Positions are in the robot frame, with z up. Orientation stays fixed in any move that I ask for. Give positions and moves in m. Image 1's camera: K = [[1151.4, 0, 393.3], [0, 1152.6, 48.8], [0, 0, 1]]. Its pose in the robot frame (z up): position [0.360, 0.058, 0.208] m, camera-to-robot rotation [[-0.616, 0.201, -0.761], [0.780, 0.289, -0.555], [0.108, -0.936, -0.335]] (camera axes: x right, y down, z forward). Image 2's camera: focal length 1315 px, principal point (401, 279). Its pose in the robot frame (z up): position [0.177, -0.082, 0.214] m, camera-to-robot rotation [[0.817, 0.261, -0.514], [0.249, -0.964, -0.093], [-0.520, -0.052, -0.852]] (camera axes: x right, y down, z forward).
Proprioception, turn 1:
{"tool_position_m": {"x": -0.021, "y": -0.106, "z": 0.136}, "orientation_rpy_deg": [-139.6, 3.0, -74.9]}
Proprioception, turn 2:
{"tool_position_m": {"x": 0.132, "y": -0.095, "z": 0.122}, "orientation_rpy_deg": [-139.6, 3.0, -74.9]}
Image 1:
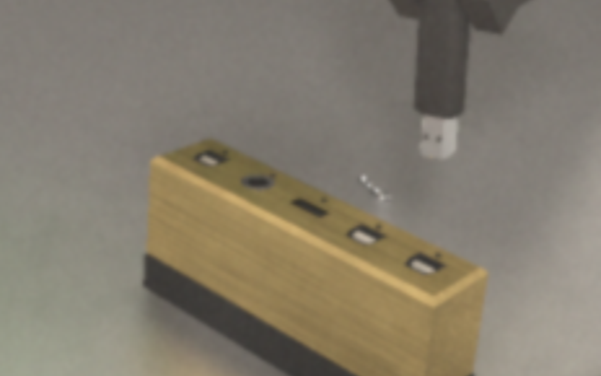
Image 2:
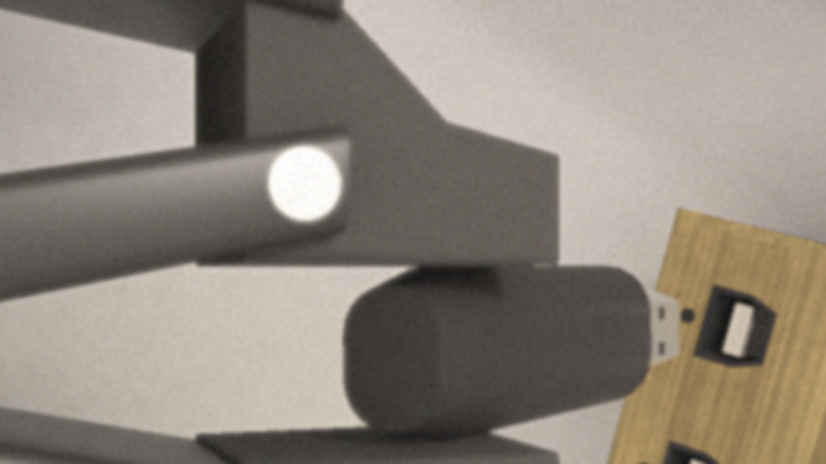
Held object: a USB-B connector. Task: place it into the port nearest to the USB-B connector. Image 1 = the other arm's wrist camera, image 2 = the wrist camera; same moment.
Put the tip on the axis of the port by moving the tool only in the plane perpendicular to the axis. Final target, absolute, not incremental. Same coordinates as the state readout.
{"x": 0.131, "y": -0.095, "z": 0.122}

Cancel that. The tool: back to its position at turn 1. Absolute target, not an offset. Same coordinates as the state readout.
{"x": -0.021, "y": -0.106, "z": 0.136}
